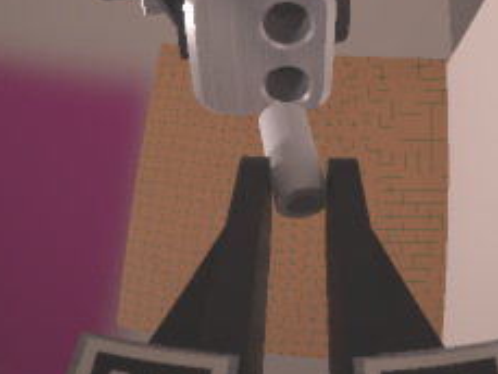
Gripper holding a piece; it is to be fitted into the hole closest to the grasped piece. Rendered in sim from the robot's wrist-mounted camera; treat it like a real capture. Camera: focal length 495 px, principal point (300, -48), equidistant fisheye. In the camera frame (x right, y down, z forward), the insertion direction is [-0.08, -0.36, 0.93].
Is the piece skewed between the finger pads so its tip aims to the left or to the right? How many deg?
left, 11.6°

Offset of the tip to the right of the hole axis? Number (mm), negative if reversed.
-1.7

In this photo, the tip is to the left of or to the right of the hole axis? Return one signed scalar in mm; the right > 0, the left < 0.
-1.7

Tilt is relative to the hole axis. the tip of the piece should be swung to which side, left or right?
right

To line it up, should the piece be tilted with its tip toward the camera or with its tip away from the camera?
Tilt it 6.7° with its tip away from the camera.
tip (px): (282, 119)
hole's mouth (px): (287, 86)
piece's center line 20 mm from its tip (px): (300, 193)
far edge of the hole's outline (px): (288, 104)
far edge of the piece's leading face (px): (283, 134)
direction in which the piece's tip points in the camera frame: [-0.19, -0.45, 0.87]
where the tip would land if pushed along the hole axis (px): (280, 85)
